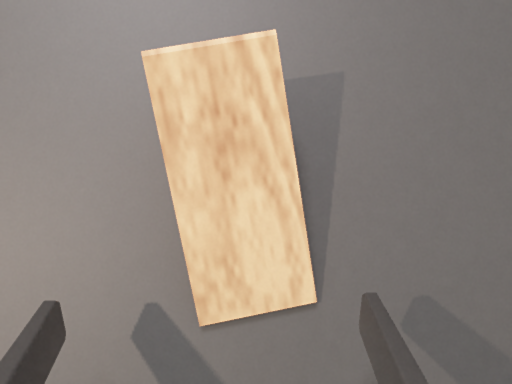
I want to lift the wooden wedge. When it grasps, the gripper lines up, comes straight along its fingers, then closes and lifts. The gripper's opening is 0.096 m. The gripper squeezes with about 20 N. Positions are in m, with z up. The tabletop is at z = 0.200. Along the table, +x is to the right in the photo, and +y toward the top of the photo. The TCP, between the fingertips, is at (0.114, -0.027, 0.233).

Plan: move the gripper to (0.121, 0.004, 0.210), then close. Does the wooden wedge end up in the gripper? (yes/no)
yes

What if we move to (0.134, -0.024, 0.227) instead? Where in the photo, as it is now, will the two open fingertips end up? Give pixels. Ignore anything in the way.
(131, 308) and (412, 300)
